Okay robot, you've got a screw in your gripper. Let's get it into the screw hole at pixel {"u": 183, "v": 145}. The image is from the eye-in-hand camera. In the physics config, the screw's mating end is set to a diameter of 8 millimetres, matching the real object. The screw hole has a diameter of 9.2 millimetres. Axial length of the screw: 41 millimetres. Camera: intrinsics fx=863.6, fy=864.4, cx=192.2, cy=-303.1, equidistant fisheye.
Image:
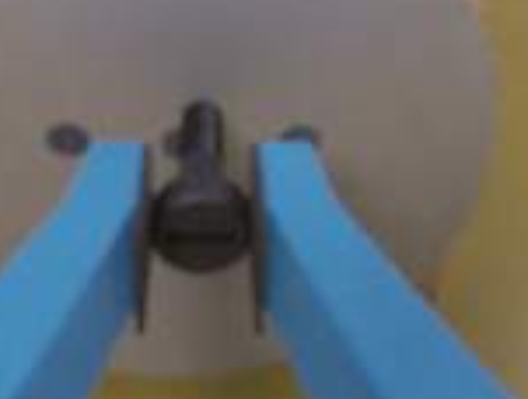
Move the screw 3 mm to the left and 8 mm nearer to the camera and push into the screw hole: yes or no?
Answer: No. That move goes the wrong way. Tilt the screw's tail end 6 degrees further from the camera, pivoting on its leading end. Shift the screw 3 mm to the left and 8 mm further from the camera. Then push it straight in.
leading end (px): [201, 117]
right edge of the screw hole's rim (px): [207, 146]
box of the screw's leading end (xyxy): [181, 99, 221, 134]
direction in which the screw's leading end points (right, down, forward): [0.01, 0.01, 1.00]
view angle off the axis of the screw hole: 35 degrees
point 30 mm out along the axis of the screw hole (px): [179, 243]
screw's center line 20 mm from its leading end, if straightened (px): [201, 178]
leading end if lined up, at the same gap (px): [183, 151]
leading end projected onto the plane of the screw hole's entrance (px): [201, 111]
